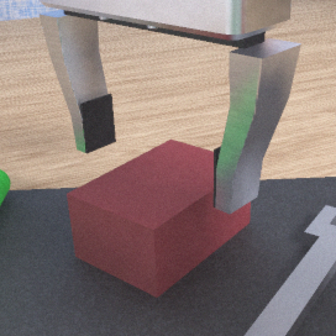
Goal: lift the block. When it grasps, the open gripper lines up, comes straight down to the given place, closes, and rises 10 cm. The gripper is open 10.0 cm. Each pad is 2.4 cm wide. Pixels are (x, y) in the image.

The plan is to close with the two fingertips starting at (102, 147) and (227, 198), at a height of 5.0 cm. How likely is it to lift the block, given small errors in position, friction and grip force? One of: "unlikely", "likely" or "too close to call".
unlikely
